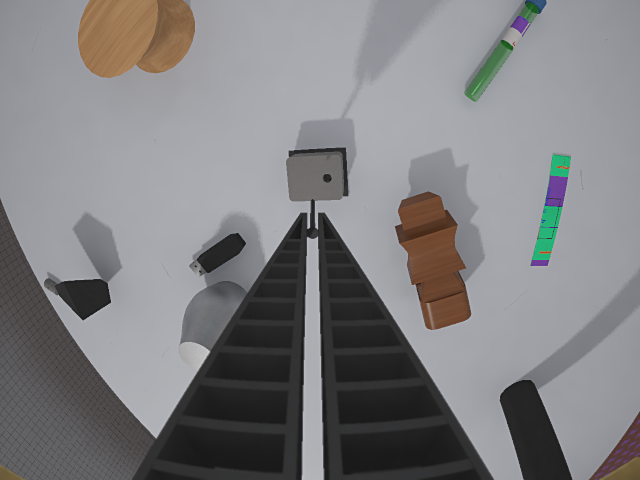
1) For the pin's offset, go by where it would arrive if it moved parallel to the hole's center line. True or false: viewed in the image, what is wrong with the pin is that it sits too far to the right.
False
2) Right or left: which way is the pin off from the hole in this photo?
It's off to the left.
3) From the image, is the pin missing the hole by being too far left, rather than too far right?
Yes
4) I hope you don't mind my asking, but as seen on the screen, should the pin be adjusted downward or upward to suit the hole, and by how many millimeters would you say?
Upward, 8 mm
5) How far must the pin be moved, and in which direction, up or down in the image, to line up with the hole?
8 mm up
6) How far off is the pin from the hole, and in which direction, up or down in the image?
8 mm down
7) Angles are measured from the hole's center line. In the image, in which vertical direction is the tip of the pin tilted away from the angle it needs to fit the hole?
Up
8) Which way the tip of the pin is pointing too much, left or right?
It points too much to the left.
